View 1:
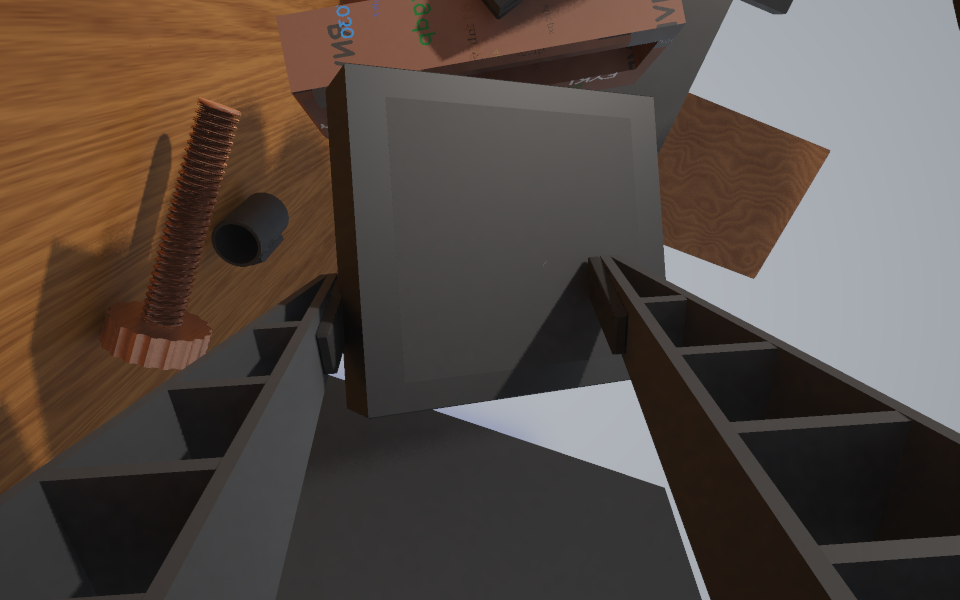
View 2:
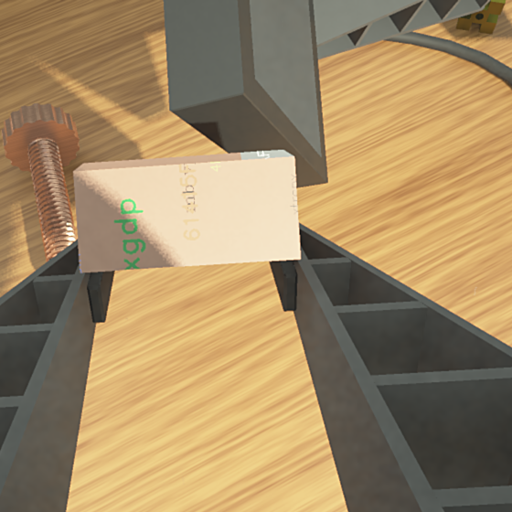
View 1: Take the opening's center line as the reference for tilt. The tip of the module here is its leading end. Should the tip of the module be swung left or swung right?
It should be swung left.
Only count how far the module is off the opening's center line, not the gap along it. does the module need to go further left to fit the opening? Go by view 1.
yes
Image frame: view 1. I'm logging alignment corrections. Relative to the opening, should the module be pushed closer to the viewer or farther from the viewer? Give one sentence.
It should be pushed farther from the viewer.
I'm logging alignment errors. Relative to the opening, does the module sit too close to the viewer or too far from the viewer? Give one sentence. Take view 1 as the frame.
It sits too close to the viewer.
